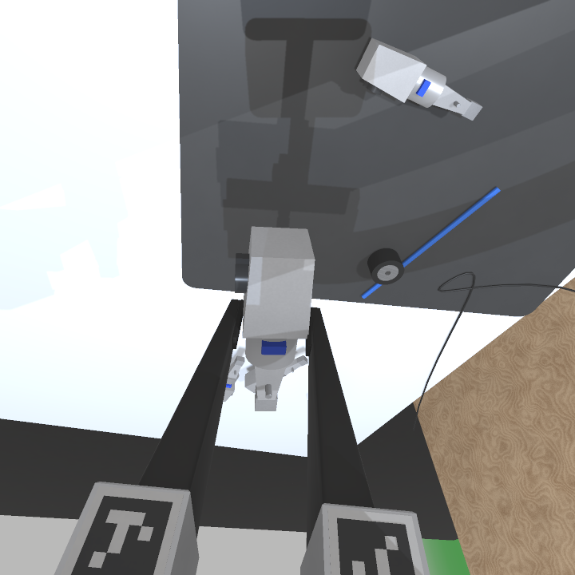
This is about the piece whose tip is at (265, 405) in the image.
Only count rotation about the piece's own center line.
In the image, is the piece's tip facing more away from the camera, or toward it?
Away

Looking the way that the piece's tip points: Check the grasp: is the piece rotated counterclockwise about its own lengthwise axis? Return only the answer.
Yes
